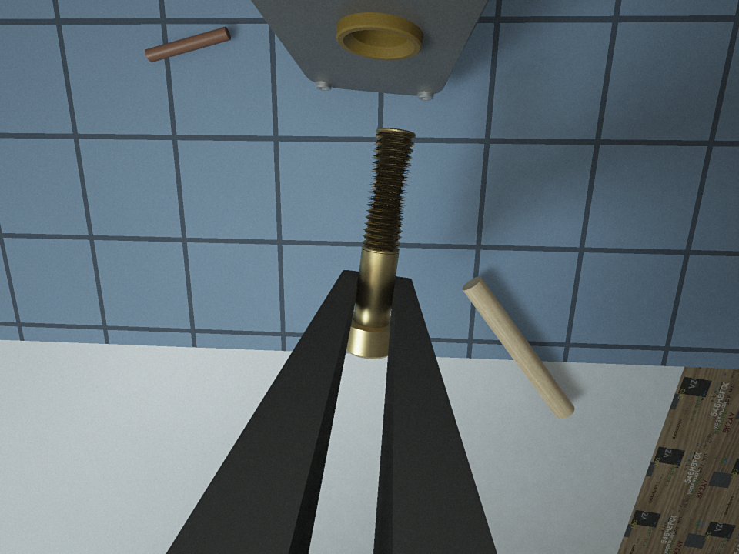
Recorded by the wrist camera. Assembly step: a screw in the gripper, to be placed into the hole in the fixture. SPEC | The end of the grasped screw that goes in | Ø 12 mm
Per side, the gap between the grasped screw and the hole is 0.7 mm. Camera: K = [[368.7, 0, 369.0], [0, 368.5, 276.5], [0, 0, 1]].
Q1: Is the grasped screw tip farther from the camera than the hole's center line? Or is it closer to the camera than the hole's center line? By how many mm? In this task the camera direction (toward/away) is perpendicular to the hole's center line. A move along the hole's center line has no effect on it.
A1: 12.2 mm farther
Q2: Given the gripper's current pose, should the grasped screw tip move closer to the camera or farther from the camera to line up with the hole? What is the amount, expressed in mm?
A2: 12.2 mm closer
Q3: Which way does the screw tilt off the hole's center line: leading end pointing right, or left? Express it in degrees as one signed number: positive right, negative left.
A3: +1
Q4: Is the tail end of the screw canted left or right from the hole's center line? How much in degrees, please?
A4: 1° left
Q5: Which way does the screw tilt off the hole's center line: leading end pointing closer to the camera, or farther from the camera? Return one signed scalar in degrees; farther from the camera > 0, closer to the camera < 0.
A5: -1
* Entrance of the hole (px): (378, 45)
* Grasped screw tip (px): (395, 131)
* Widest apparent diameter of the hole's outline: 55 px
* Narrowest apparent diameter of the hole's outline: 21 px
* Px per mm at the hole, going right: 4.1
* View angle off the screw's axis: 82°
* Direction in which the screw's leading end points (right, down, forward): [0.12, -0.96, -0.24]
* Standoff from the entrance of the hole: 17.1 mm
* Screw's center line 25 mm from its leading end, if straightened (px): (385, 219)
